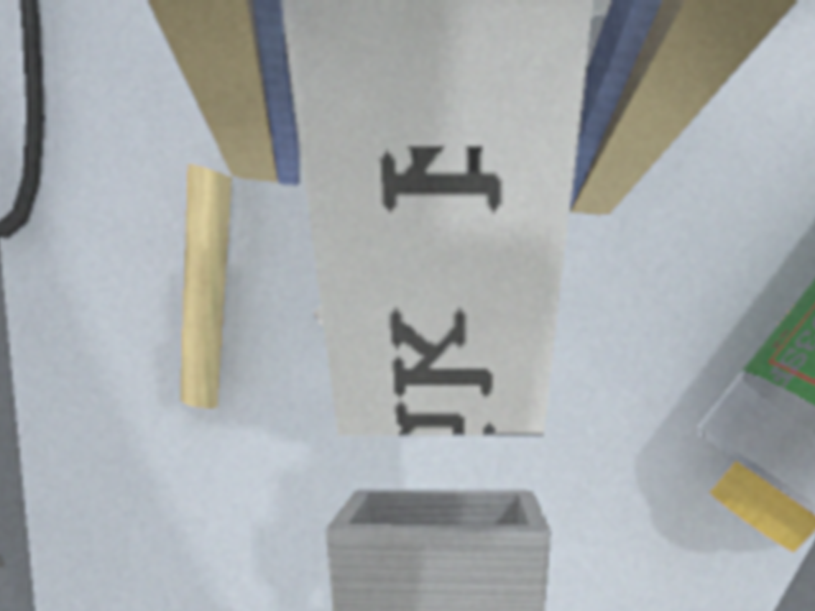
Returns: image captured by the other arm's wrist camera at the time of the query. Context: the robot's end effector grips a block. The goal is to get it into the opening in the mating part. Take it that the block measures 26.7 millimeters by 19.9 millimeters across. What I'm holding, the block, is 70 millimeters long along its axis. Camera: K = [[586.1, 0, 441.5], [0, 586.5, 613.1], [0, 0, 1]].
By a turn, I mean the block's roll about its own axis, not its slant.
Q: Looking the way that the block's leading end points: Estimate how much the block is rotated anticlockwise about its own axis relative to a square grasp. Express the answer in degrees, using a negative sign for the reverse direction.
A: -8

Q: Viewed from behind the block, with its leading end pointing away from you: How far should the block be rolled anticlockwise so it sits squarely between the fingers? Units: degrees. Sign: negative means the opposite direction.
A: +8

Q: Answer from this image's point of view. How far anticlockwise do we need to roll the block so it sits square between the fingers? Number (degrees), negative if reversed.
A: +8

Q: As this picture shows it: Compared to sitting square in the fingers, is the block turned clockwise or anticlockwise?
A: clockwise
